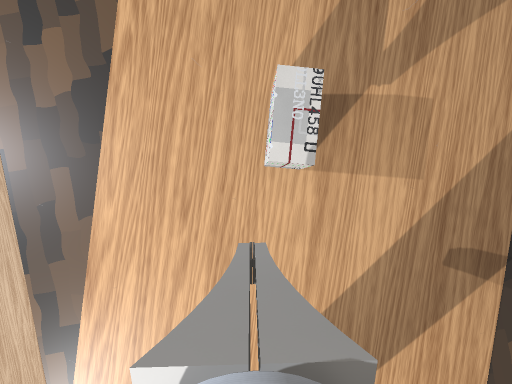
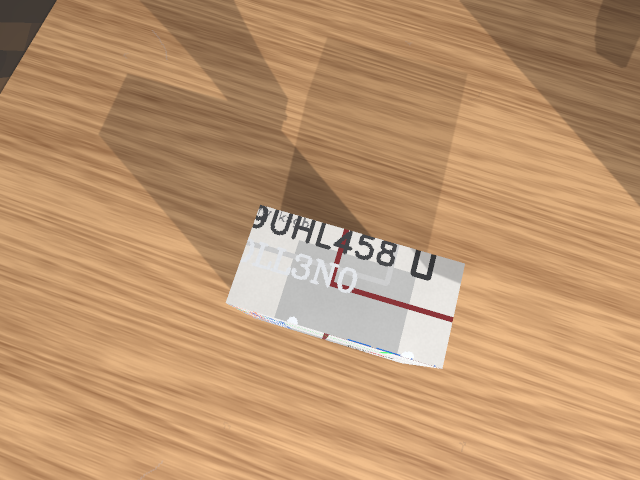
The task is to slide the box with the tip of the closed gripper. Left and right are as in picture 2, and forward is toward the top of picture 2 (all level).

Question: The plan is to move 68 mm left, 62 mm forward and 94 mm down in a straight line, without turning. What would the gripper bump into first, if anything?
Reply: The box
